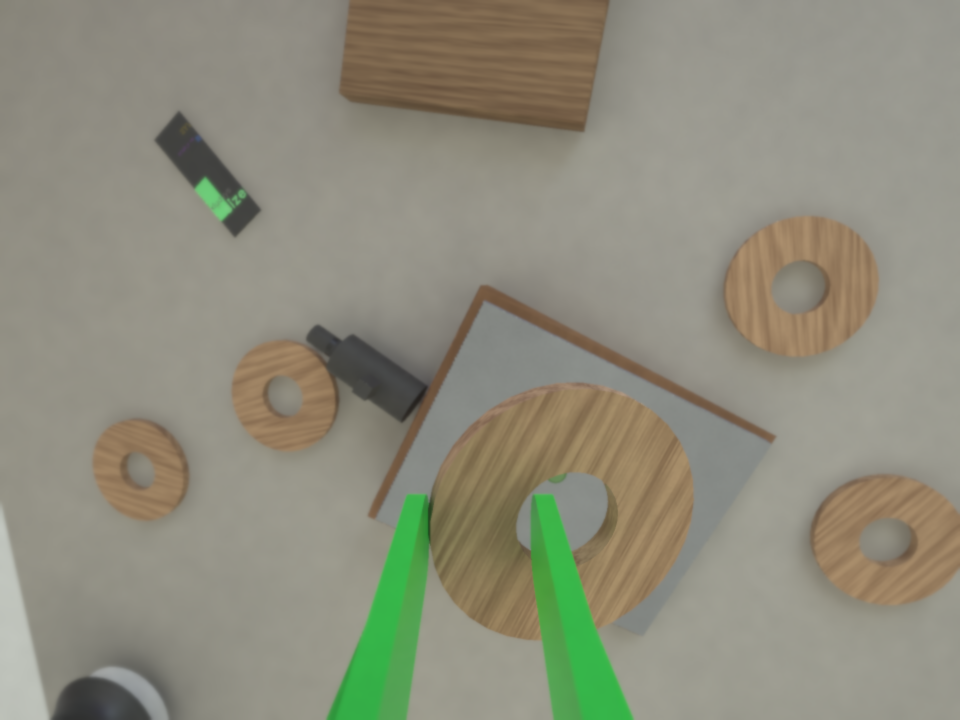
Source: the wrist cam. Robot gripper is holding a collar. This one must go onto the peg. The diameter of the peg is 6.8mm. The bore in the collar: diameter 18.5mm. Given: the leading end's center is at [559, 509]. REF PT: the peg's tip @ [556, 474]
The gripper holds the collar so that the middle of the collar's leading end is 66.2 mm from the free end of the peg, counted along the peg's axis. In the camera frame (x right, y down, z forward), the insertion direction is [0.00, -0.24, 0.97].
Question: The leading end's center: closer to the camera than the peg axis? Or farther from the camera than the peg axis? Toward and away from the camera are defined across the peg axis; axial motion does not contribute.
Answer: Closer
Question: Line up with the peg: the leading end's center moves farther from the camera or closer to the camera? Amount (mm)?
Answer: 26.9 mm farther
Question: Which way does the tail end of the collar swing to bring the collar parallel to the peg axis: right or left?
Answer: Left
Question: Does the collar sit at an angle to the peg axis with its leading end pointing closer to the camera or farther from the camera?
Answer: Closer
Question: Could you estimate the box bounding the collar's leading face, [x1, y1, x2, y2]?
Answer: [427, 381, 680, 623]
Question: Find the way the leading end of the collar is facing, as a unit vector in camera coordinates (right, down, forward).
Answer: [-0.20, -0.24, 0.95]
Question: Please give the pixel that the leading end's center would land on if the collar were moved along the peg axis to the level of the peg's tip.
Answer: [528, 396]
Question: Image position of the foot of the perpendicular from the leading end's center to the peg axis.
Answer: [603, 629]
